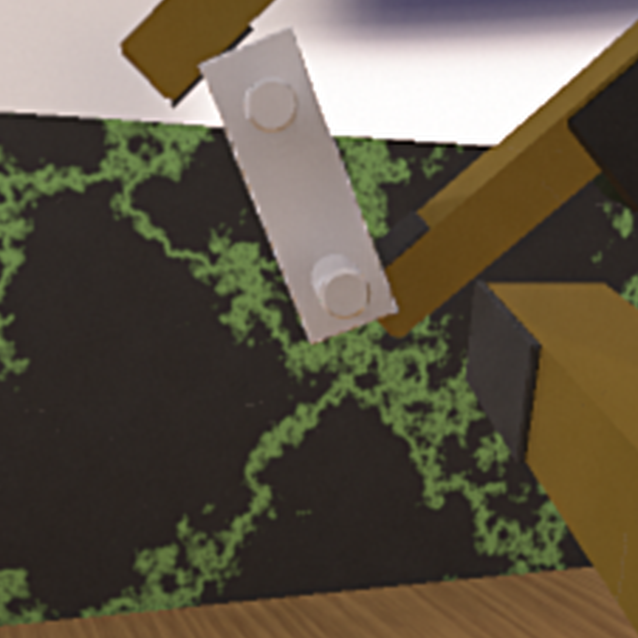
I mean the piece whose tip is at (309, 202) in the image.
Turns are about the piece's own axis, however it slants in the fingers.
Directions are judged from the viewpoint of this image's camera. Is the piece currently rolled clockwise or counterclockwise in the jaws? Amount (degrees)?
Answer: Clockwise, 21.3 degrees
